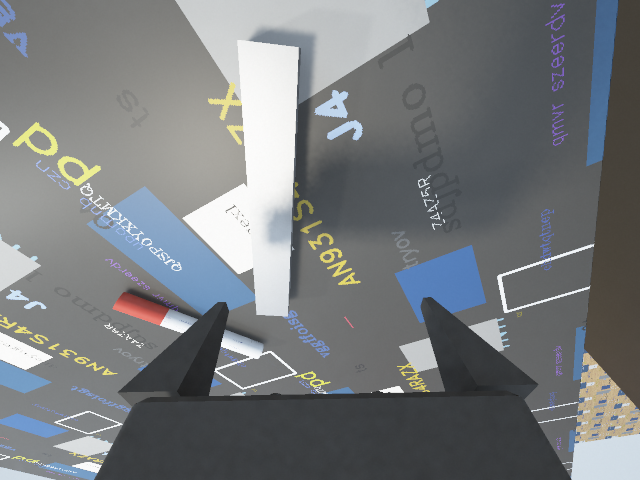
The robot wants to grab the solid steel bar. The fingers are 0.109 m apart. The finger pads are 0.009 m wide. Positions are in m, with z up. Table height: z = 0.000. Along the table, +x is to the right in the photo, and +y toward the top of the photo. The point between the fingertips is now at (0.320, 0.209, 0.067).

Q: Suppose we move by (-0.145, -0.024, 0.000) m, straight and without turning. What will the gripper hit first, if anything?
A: Nothing

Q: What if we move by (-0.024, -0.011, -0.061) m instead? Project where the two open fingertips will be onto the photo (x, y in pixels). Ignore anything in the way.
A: (221, 252) and (361, 249)

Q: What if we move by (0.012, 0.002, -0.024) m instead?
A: (255, 274) and (428, 270)

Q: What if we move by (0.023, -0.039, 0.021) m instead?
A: (271, 377) and (458, 374)

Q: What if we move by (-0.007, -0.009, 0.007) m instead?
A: (213, 327) and (408, 323)

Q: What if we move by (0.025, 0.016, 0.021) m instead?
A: (260, 317) and (498, 312)

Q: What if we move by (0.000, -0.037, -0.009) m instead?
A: (242, 331) and (404, 327)

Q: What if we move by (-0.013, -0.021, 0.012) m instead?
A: (206, 347) and (398, 343)
